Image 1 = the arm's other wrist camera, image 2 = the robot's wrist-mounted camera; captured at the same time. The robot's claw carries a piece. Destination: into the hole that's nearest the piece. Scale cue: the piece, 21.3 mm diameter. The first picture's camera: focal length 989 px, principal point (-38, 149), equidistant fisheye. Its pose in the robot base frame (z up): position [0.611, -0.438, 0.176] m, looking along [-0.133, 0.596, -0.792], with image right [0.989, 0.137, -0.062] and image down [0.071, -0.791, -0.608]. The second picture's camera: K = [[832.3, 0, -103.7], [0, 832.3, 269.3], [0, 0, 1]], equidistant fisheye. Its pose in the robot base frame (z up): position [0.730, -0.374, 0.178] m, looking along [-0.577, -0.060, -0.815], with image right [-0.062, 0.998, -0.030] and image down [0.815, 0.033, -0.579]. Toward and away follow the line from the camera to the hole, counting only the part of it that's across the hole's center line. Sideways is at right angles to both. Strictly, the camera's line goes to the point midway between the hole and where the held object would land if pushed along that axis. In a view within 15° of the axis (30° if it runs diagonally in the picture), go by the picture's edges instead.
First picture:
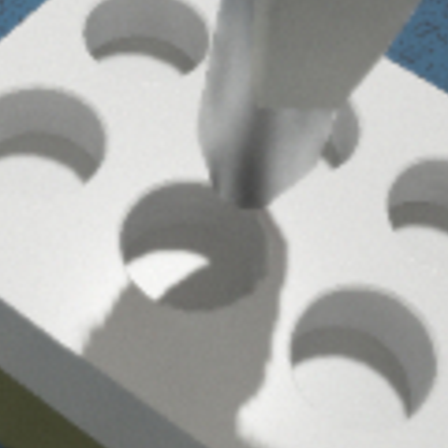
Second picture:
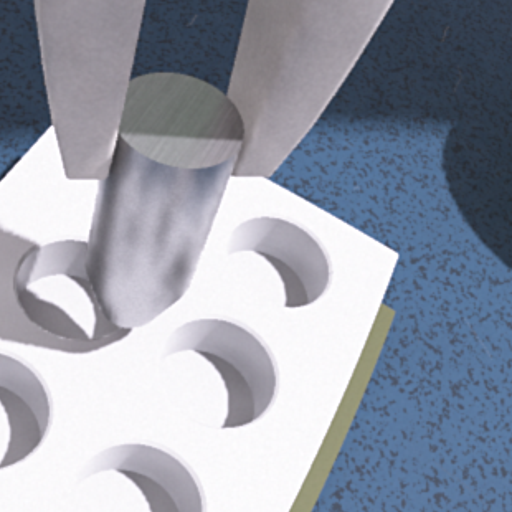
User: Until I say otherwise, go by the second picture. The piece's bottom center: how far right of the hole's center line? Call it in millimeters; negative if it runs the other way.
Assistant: 11.3
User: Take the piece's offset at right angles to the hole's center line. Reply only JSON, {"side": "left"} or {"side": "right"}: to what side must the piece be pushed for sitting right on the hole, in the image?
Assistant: {"side": "left"}
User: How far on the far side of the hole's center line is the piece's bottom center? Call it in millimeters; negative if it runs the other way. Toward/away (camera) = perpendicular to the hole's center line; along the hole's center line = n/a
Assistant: -4.9
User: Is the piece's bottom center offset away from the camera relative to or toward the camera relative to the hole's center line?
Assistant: Toward
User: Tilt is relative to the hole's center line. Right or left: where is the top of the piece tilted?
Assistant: left
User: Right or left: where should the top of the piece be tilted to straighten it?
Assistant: right
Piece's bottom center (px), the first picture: (246, 177)
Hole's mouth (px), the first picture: (194, 241)
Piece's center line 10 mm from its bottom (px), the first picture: (256, 143)
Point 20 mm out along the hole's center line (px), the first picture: (210, 173)
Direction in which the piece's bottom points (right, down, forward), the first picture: [0.07, 0.58, 0.81]
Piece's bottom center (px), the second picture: (128, 300)
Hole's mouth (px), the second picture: (76, 285)
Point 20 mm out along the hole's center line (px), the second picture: (91, 227)
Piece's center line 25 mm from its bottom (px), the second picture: (150, 223)
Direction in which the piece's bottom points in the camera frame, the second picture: [0.07, 0.58, 0.81]
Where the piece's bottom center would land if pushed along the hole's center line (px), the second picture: (121, 319)
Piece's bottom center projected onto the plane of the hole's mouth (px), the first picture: (240, 201)
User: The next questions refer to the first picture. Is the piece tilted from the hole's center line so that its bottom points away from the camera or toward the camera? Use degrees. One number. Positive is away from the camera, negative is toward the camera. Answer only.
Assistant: 2
